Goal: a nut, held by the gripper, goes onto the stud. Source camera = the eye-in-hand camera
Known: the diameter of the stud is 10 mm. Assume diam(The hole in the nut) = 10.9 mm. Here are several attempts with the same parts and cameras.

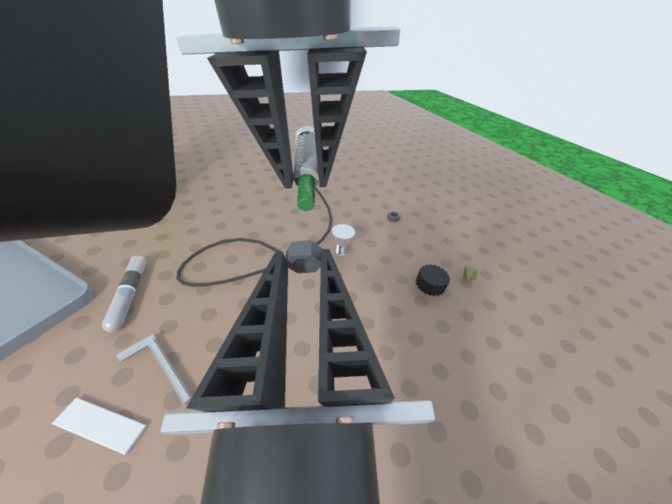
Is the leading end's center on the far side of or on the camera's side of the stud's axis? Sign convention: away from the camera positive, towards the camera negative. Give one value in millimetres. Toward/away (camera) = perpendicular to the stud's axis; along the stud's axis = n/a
0.0
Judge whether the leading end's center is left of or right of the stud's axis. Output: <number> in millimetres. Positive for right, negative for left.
0.0
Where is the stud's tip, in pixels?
(305, 205)
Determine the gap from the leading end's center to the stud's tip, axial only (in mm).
29.9

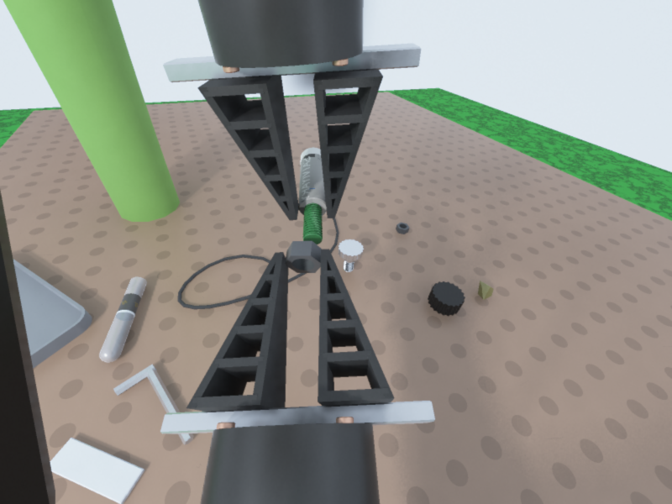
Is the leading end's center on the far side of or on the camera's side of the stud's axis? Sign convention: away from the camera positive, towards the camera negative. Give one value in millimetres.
1.9
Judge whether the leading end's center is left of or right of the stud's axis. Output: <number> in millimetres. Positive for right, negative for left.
-3.6
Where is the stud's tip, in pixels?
(312, 240)
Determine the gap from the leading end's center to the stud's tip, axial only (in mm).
4.8
